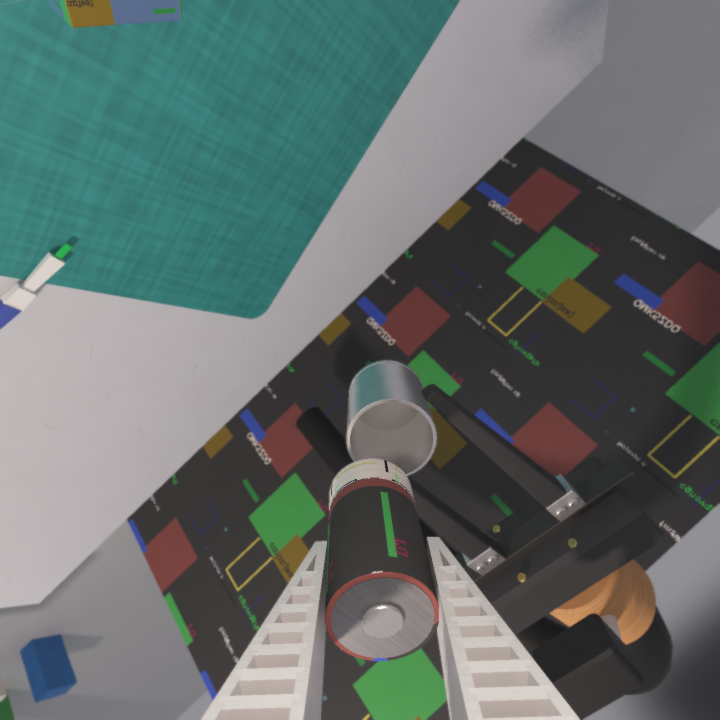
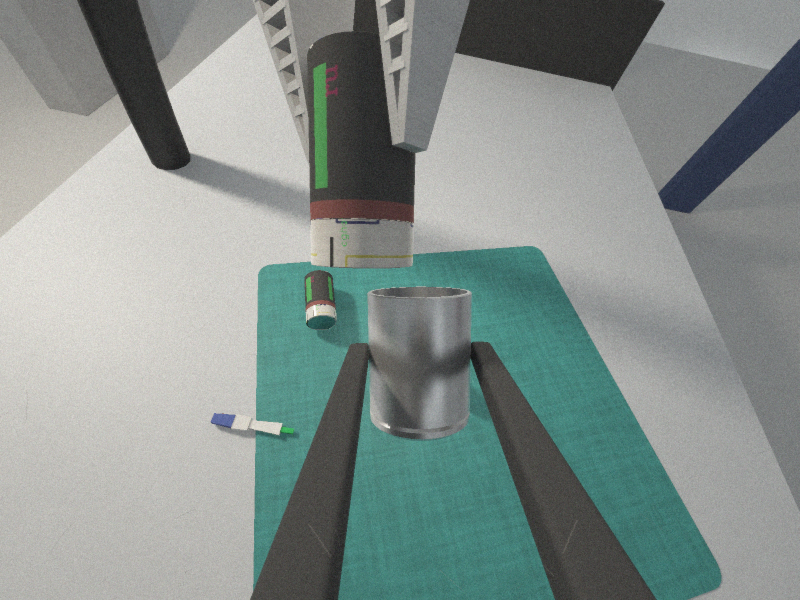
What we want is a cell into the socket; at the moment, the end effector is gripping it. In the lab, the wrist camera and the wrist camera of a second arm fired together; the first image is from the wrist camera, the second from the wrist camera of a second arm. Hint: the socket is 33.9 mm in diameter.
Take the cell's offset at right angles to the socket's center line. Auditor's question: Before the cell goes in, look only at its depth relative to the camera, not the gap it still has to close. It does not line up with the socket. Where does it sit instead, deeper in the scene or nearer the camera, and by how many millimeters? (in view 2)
Nearer the camera, 7.7 mm

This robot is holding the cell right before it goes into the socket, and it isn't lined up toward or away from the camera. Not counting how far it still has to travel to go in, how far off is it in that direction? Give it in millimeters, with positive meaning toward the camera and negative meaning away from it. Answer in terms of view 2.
+7.7 mm

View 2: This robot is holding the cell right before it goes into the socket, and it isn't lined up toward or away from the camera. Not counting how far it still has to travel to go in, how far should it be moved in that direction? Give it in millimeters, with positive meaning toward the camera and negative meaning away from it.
-7.7 mm

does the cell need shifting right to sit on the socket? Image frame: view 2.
yes

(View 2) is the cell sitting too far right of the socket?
no

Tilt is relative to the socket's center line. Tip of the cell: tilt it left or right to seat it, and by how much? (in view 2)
Right by 2°

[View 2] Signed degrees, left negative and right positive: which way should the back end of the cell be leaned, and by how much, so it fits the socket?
-2°
